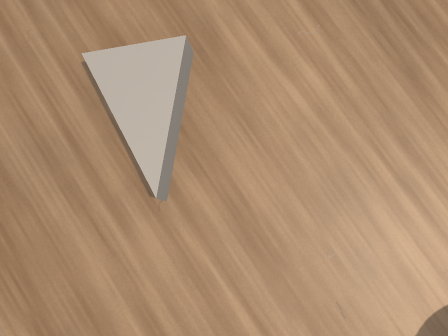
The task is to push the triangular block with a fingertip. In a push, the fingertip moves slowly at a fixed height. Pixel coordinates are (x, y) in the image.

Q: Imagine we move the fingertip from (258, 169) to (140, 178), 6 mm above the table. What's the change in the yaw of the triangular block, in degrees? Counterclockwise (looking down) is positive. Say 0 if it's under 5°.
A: -48
